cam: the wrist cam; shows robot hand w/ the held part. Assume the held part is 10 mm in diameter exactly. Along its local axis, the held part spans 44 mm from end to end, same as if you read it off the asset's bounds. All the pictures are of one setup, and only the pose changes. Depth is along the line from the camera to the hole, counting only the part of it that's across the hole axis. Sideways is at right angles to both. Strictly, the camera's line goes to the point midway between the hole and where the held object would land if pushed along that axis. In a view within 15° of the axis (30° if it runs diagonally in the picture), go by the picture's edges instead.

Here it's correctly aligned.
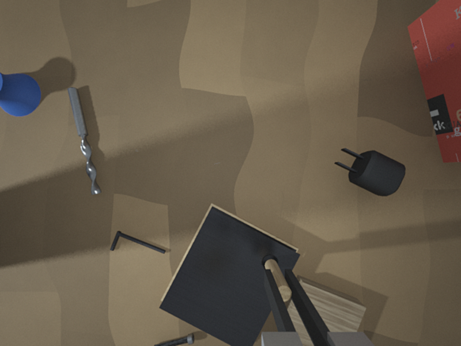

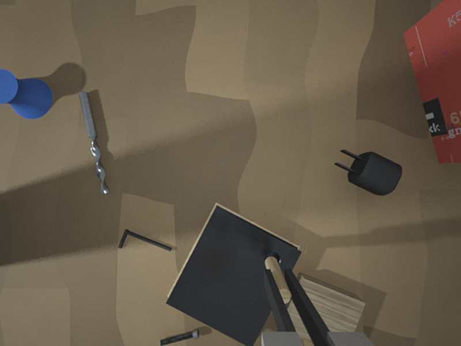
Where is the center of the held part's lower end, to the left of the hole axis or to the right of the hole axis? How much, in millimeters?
Left, 2.0 mm

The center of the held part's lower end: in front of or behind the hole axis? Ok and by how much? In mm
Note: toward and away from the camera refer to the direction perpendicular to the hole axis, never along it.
In front, 3.9 mm

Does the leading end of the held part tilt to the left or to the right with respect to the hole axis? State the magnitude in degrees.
Right, 3°
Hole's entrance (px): [272, 259]
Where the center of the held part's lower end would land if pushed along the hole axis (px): [268, 256]
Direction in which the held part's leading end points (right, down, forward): [0.00, -0.10, 0.99]

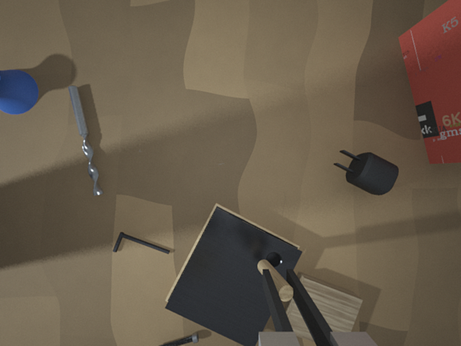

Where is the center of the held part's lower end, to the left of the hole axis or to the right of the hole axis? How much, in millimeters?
Left, 9.9 mm

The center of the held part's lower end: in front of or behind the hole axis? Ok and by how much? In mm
In front, 6.2 mm

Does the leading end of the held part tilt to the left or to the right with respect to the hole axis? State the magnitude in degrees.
Left, 6°
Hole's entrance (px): [273, 260]
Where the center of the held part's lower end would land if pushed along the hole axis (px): [260, 260]
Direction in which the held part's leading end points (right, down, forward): [-0.19, 0.00, 0.98]

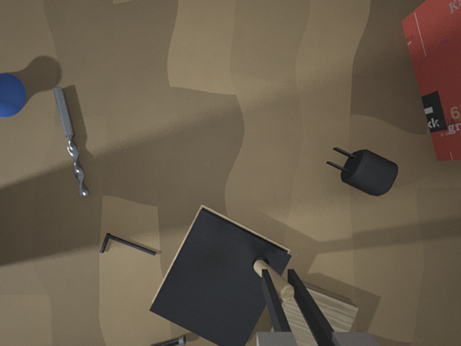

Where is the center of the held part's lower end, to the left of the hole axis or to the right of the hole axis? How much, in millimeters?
Left, 1.7 mm

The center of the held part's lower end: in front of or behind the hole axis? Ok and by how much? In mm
In front, 0.9 mm

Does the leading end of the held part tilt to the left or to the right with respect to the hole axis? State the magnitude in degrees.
Left, 17°
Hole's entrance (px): [260, 264]
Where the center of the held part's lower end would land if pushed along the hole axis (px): [258, 264]
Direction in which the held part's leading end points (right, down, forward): [-0.30, 0.00, 0.96]

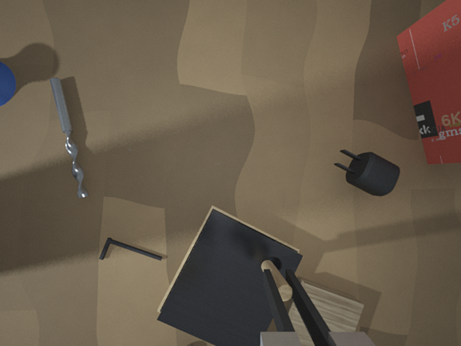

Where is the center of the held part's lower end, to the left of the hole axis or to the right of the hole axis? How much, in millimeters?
Left, 5.5 mm

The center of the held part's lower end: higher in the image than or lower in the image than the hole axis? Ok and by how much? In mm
0.0 mm

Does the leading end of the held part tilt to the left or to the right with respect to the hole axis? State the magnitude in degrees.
Right, 1°
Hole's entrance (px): [273, 265]
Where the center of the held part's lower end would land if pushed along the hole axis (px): [266, 265]
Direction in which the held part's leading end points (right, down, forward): [-0.10, 0.03, 1.00]

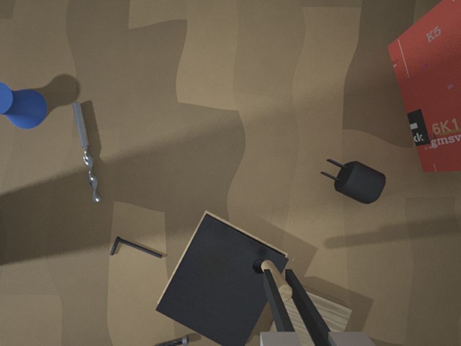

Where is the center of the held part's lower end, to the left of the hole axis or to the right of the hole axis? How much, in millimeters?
Right, 5.7 mm

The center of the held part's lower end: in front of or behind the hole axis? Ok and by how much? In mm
In front, 5.4 mm

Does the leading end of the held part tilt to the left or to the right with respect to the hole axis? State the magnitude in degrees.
Left, 5°
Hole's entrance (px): [260, 267]
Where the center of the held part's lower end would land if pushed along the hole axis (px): [264, 258]
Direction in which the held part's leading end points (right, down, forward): [-0.09, 0.03, 1.00]

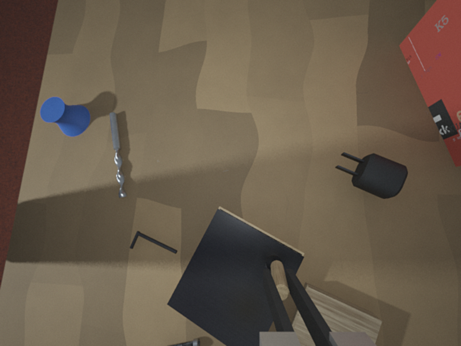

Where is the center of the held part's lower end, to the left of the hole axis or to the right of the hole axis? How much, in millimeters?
Right, 2.2 mm

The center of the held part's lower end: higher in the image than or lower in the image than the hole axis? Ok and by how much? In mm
Lower, 0.1 mm

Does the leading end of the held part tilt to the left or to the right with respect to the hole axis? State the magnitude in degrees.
0°
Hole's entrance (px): [273, 264]
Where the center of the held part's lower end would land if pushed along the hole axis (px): [276, 264]
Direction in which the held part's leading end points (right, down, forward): [0.14, 0.04, 0.99]

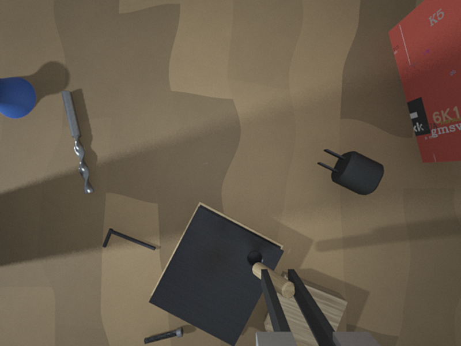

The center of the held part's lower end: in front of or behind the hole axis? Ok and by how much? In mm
Behind, 2.4 mm

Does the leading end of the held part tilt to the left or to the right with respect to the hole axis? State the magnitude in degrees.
Left, 20°
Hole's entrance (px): [254, 259]
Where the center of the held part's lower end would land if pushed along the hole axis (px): [255, 261]
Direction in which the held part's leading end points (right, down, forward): [-0.34, 0.09, 0.94]
